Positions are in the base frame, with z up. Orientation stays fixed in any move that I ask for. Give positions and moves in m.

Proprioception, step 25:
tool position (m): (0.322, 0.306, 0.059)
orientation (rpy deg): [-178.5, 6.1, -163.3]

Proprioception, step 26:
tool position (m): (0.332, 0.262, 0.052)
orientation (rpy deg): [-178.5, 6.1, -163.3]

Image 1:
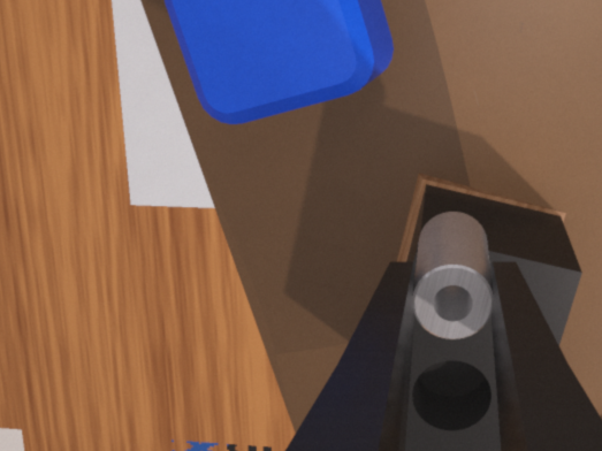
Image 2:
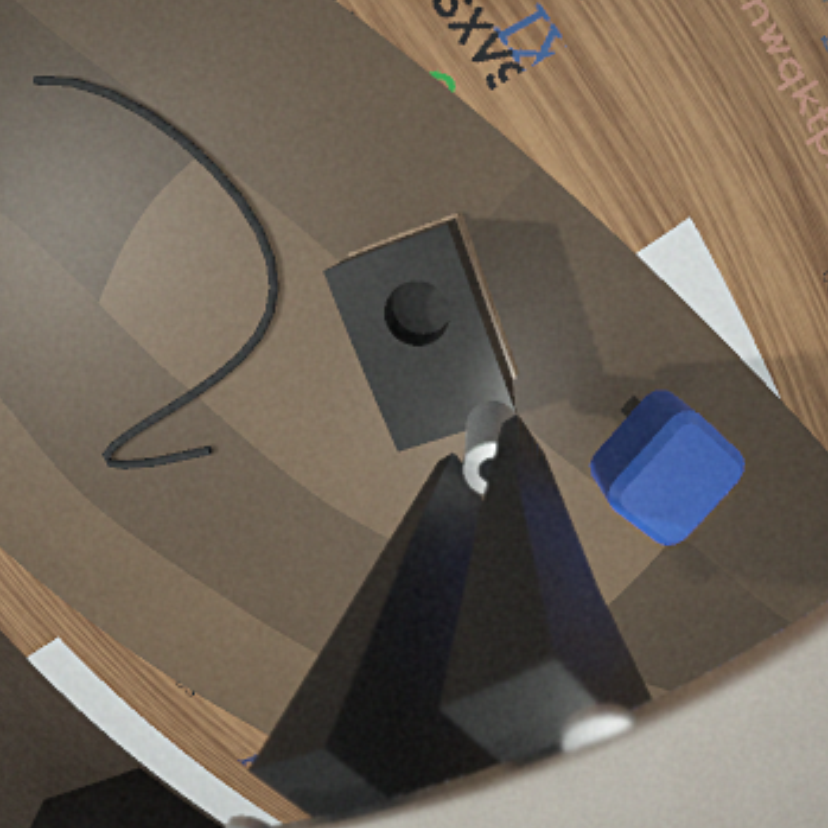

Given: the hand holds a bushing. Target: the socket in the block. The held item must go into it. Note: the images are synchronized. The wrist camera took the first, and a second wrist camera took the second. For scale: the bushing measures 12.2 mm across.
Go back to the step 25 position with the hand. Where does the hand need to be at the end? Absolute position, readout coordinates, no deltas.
(0.322, 0.306, 0.059)
